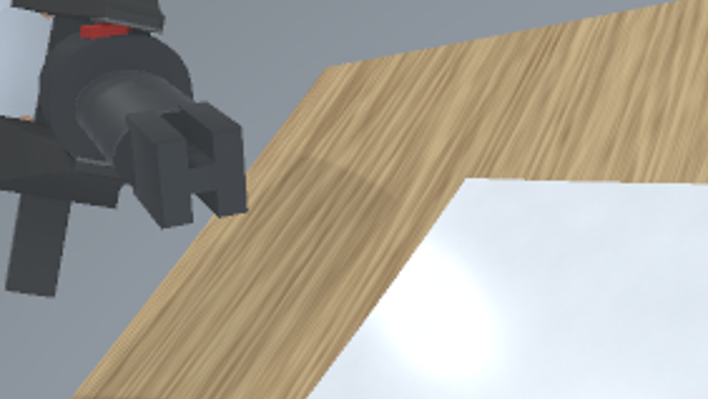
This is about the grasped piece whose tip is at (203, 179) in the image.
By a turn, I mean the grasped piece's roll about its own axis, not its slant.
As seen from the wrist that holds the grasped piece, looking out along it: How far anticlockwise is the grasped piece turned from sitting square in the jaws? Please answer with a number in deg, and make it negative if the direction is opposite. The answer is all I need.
-19
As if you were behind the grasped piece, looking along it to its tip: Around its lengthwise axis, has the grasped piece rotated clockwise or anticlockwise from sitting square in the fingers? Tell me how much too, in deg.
clockwise, 19 degrees
